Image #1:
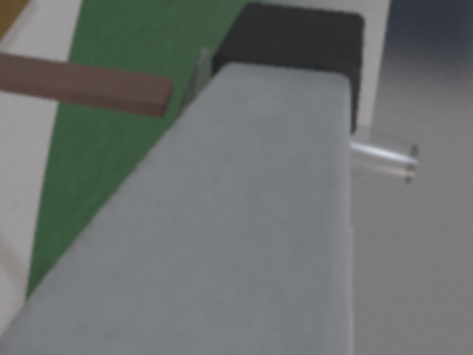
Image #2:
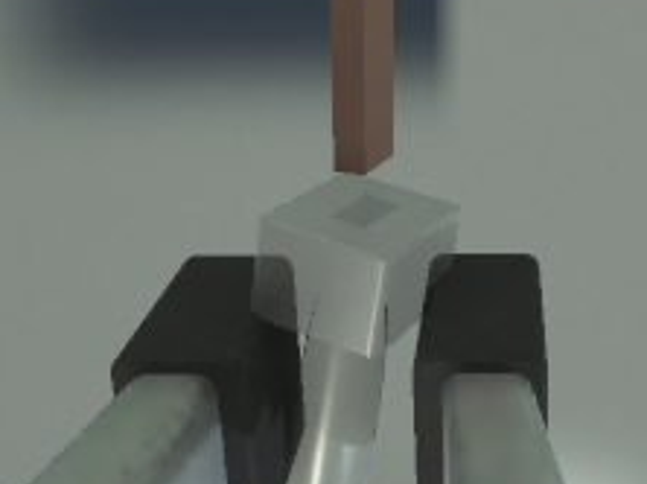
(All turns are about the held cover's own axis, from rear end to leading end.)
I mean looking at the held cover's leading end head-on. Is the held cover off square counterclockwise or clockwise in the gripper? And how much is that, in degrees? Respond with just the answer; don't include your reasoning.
20.0° clockwise
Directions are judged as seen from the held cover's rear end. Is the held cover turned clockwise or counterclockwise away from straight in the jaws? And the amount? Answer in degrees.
20.0° counterclockwise
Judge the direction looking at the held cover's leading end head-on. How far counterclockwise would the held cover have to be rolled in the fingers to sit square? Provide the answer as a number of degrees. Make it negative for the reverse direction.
20.0
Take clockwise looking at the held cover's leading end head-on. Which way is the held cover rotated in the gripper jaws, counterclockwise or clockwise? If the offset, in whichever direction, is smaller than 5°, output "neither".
Clockwise
